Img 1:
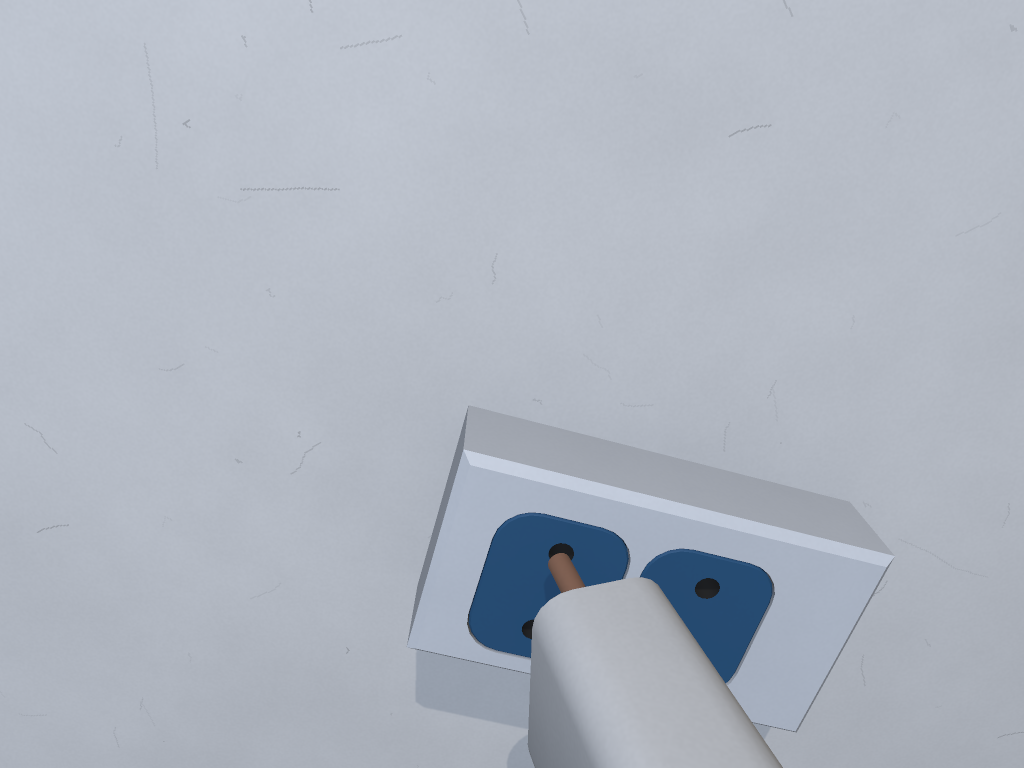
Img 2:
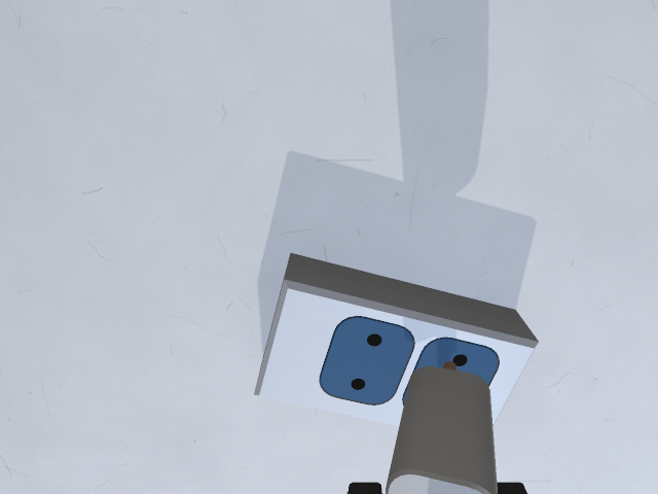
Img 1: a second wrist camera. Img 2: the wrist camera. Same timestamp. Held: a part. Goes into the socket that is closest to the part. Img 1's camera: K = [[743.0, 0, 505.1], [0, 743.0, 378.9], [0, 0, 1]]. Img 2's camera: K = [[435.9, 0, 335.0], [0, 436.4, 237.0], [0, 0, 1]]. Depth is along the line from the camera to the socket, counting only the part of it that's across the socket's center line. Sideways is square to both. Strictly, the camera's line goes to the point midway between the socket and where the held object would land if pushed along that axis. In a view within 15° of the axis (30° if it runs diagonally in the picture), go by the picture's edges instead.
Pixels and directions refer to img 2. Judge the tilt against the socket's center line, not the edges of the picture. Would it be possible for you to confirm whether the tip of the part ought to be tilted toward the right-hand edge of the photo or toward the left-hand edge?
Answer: It ought to be tilted toward the left-hand edge.
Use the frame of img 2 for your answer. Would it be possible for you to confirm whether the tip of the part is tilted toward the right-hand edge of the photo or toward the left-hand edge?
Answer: It is tilted toward the right-hand edge.
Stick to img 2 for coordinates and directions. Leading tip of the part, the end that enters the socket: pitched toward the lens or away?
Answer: Away
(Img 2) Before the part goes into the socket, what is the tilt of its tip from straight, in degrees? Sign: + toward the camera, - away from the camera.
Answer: -10.8°
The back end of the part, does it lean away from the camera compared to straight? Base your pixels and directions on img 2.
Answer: No
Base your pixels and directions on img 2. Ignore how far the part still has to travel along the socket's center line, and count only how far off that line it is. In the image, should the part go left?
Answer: No
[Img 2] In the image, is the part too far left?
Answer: Yes
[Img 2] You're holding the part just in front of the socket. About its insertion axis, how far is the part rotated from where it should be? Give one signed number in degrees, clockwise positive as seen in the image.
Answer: -15.5°
